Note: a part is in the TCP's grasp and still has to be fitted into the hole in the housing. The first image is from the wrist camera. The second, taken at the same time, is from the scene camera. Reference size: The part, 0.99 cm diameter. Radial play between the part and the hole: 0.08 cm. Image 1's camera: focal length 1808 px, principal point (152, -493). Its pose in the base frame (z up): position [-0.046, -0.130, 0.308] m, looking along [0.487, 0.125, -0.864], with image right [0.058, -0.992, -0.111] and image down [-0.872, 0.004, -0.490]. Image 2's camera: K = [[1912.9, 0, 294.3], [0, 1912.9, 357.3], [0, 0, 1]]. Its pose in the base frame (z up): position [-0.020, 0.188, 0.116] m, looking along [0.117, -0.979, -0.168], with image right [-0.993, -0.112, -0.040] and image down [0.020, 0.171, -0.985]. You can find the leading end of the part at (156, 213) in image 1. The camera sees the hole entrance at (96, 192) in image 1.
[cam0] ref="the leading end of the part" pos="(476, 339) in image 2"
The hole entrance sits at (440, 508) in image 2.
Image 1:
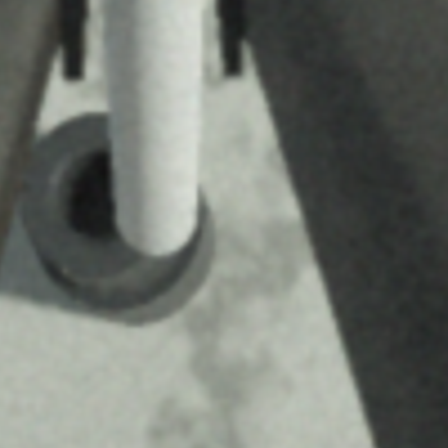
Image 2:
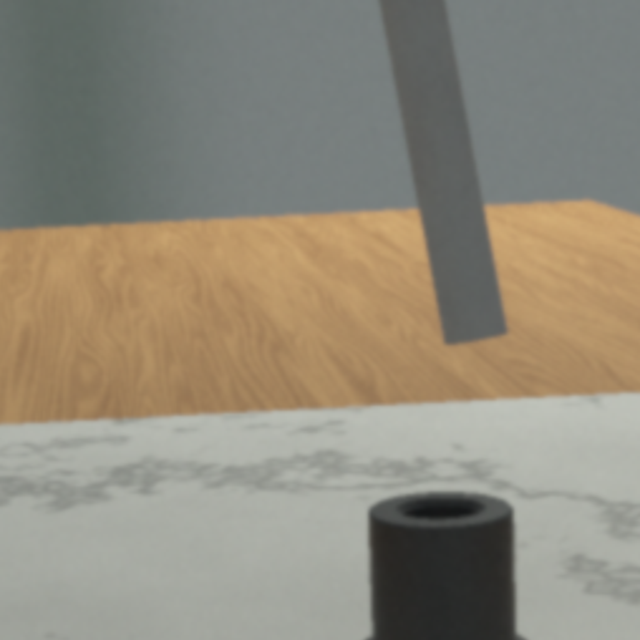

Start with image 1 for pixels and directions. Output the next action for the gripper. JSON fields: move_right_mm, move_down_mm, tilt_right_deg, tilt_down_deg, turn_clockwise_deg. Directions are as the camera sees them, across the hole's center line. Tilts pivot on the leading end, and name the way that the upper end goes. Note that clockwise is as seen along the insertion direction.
{"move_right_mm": -10.9, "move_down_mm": -6.4, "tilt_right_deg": -6, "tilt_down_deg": 9, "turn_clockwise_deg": 0}

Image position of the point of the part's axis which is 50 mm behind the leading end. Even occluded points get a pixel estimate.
(153, 59)

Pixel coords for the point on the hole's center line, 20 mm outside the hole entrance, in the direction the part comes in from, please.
(75, 167)

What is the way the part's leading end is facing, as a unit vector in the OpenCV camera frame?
[0.01, 0.62, 0.78]

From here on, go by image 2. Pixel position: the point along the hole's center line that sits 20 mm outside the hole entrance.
(436, 376)

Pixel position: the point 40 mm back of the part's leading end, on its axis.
(427, 80)

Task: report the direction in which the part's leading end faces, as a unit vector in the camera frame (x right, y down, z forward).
[0.19, 0.98, 0.06]

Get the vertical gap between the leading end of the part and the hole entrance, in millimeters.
23.6 mm

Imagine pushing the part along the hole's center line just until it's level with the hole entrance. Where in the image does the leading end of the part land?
(480, 489)

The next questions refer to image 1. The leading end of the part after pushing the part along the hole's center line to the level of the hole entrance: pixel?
(175, 240)

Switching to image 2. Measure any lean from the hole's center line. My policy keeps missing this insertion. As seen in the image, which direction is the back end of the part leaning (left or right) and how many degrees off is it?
Left, 9 degrees

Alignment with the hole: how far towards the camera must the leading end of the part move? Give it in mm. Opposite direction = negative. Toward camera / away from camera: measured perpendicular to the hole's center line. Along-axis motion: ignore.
11.1
